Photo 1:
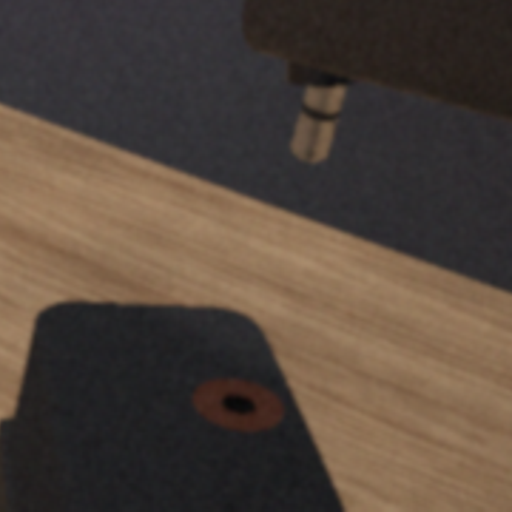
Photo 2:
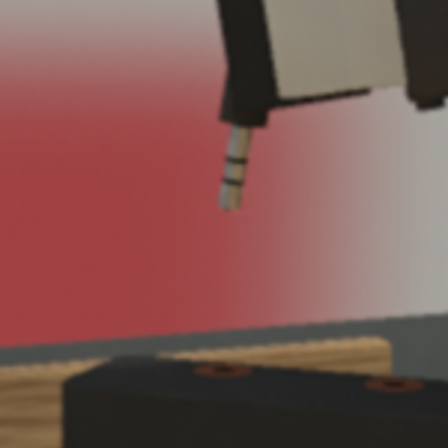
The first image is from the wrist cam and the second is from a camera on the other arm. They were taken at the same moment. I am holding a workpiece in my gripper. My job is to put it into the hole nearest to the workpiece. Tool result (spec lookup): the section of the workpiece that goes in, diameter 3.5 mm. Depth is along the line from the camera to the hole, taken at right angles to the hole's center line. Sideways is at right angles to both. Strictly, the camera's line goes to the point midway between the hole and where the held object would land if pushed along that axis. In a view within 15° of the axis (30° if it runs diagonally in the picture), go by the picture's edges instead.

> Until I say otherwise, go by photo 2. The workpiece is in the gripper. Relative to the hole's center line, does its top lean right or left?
Right

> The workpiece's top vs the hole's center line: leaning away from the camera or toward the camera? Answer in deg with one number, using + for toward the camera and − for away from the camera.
2

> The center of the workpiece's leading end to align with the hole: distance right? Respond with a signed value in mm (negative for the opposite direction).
-0.2

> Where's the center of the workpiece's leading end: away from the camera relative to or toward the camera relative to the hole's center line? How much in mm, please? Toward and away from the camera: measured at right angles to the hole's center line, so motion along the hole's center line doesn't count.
Away, 0.6 mm
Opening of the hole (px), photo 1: (238,404)
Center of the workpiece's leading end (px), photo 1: (307,154)
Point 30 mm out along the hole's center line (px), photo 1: (311,110)
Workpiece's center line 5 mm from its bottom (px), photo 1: (321,104)
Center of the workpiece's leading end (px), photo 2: (228,209)
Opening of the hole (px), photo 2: (223,370)
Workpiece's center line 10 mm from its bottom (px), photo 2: (238,148)
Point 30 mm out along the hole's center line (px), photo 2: (227,183)
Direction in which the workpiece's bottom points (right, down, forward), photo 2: [-0.17, 0.98, 0.09]
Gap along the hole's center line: 25.8 mm
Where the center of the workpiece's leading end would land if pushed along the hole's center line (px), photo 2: (224,369)
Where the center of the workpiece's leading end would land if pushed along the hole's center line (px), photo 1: (244,404)
